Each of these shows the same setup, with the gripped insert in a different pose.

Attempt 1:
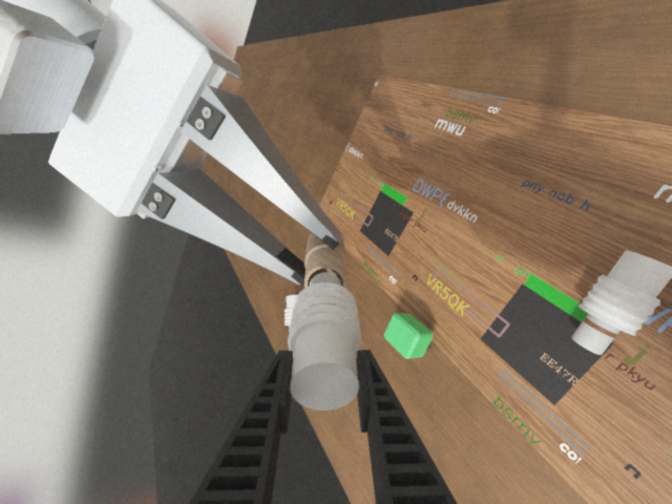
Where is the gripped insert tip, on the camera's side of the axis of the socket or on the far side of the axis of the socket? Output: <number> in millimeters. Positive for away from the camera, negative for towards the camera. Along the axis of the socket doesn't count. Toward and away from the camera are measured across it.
0.0

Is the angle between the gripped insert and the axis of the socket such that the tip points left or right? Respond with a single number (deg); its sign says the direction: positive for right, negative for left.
0.0
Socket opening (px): [325, 283]
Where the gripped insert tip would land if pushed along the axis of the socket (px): [325, 283]
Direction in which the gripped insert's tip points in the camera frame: [-0.03, -0.43, 0.90]

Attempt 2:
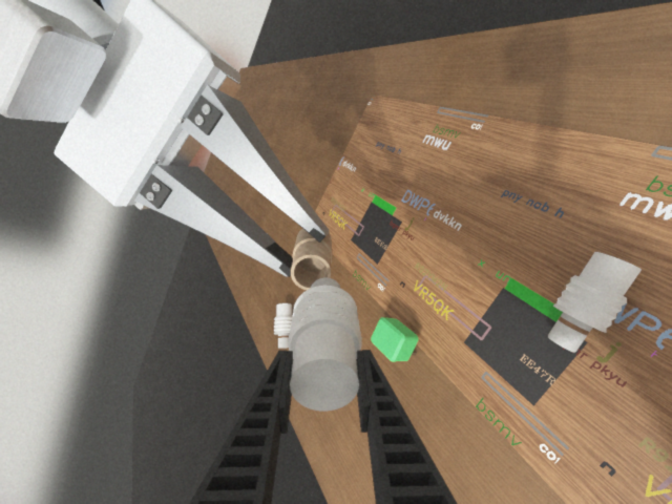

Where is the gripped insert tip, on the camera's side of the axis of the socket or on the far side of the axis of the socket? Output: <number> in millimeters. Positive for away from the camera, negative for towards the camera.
+5.3

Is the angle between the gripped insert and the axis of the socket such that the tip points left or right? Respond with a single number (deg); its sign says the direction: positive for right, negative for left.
+0.3
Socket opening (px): [310, 273]
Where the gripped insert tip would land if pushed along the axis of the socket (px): [325, 280]
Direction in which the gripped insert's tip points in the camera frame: [-0.03, -0.37, 0.93]

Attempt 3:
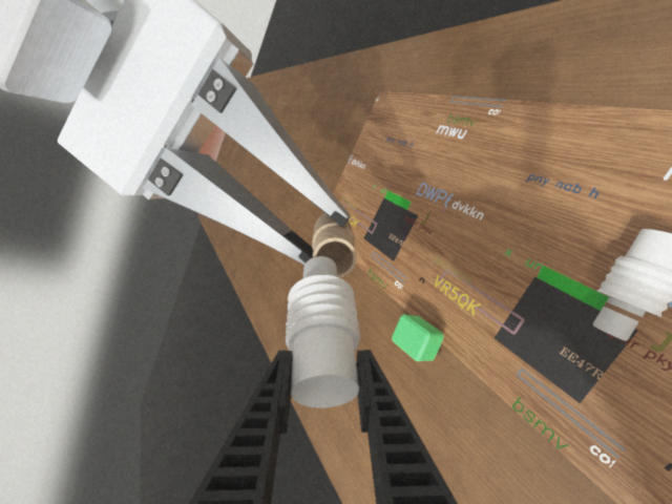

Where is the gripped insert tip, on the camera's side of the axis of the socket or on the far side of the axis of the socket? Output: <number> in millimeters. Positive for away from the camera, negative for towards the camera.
+4.8

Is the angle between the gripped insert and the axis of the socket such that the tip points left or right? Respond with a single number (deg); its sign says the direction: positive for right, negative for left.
-2.4
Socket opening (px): [334, 258]
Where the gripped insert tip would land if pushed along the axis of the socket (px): [320, 266]
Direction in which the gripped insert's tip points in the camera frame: [-0.07, -0.62, 0.78]

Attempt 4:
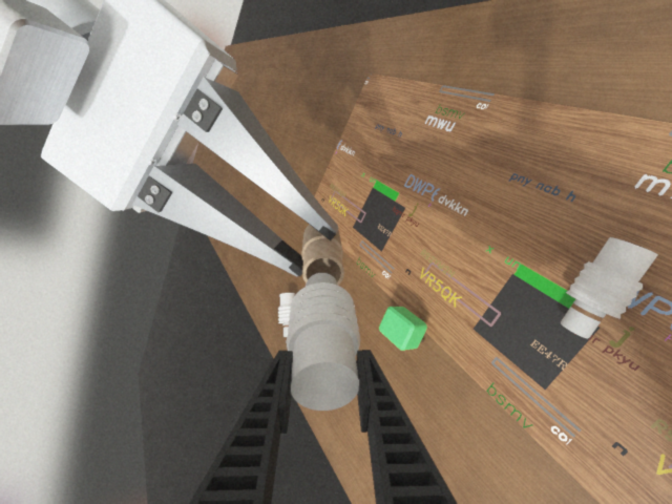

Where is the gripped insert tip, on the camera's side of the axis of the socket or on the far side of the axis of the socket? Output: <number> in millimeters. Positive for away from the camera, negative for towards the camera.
+4.3

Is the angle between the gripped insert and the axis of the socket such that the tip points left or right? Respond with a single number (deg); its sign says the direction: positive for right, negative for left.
0.0
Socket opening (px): [323, 273]
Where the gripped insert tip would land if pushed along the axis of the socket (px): [321, 279]
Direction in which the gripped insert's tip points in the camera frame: [-0.06, -0.43, 0.90]
